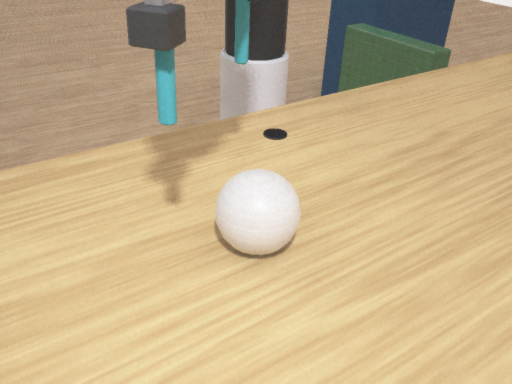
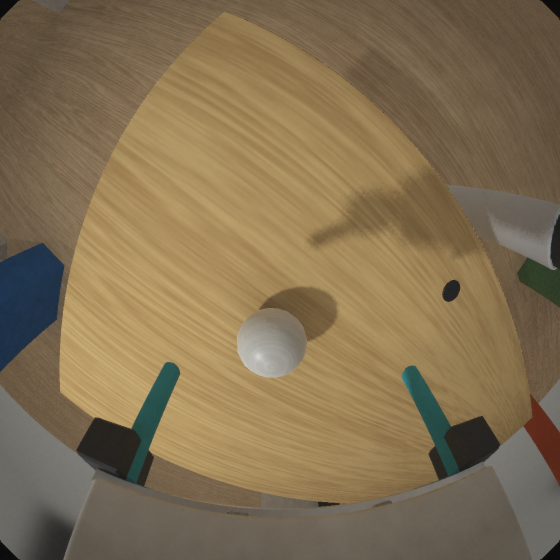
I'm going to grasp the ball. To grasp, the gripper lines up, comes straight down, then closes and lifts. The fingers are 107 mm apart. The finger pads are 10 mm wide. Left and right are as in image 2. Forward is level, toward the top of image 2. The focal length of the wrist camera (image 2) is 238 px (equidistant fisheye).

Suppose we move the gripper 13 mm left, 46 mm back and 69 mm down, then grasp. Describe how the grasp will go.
It's held firmly, and lifts cleanly.

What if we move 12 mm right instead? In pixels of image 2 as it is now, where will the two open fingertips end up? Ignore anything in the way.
(204, 371) and (421, 368)

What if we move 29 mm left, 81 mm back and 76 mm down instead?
(198, 373) and (314, 379)

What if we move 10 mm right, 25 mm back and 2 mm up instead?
(209, 405) and (404, 401)

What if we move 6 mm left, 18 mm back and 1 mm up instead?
(178, 393) and (382, 397)

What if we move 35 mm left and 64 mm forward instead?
(84, 239) and (354, 240)

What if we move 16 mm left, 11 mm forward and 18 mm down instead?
(160, 326) and (367, 334)

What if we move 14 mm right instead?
(208, 371) and (423, 368)

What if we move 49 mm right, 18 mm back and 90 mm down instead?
(283, 308) and (402, 310)
